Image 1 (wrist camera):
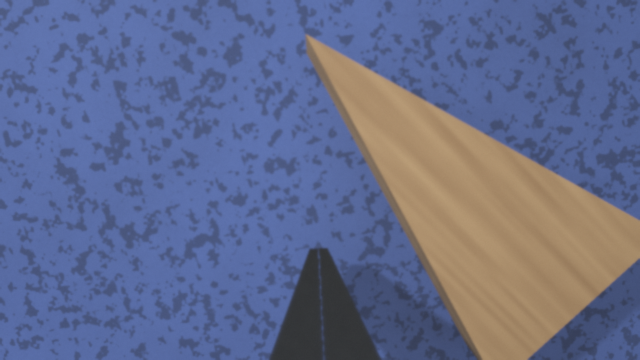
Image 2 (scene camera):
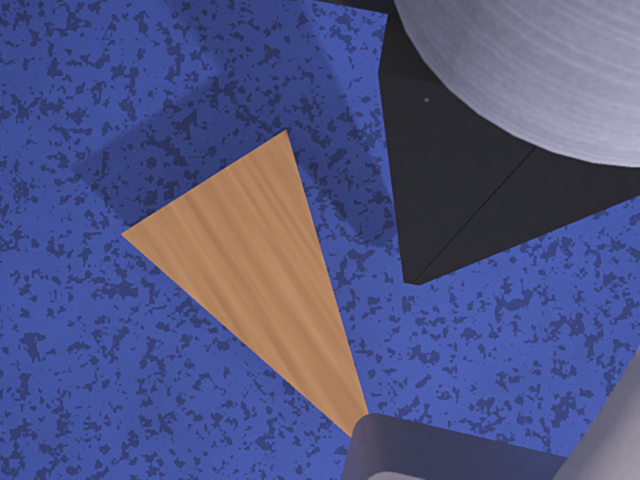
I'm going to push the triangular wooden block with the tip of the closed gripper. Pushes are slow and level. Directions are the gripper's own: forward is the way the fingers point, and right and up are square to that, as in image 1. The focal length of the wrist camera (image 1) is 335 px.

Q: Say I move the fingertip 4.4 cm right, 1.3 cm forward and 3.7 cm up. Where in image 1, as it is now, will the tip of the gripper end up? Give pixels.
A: [460, 129]

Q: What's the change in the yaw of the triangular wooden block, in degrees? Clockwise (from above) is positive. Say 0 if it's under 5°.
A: 37

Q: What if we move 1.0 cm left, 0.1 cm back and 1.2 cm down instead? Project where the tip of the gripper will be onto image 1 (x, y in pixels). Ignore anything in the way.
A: [290, 296]

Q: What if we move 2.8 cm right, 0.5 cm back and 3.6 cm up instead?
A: [427, 158]
